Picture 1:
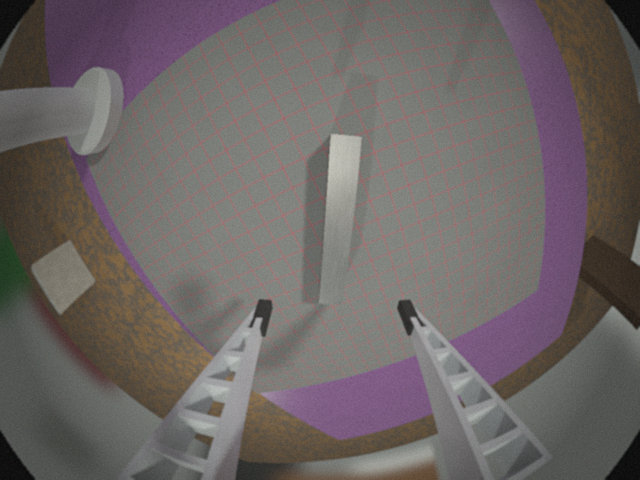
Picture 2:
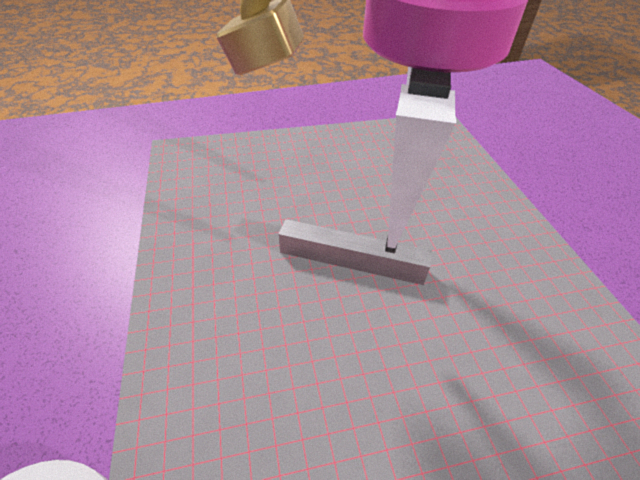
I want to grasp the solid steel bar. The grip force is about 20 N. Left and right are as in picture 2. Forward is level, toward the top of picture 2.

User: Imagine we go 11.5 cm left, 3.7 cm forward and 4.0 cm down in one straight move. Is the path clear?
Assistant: Yes
